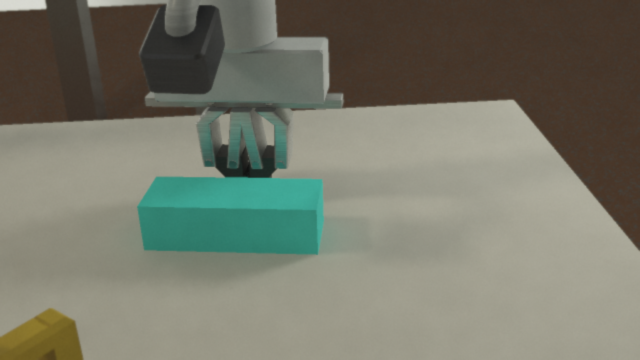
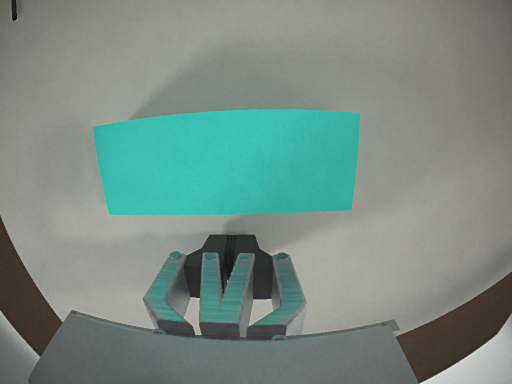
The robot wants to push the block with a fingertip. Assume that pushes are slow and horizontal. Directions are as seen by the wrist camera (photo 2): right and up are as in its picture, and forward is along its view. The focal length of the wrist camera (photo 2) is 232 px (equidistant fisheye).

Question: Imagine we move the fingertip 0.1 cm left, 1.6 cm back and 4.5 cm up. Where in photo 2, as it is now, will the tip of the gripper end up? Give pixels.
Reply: (226, 157)

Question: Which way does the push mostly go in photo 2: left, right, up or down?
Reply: up

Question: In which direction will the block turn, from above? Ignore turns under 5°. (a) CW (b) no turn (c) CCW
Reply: b

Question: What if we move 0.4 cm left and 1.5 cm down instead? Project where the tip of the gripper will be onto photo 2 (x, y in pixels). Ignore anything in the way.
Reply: (226, 277)

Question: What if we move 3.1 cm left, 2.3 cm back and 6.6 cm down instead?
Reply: (176, 370)

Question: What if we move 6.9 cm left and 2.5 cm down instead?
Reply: (121, 283)
